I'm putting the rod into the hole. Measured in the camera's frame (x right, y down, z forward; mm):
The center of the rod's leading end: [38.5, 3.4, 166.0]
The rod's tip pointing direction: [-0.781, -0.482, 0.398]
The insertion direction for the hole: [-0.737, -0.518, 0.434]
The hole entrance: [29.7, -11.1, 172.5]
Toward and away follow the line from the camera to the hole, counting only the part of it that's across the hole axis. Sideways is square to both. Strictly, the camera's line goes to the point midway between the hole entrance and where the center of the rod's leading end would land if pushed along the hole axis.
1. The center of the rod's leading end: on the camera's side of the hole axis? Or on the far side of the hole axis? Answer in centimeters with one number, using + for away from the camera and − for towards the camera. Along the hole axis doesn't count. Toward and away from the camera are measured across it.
-0.01

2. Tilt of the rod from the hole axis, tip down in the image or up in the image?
down

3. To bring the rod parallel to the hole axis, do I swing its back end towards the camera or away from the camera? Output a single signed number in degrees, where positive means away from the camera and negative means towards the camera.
-3

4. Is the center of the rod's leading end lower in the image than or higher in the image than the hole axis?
lower
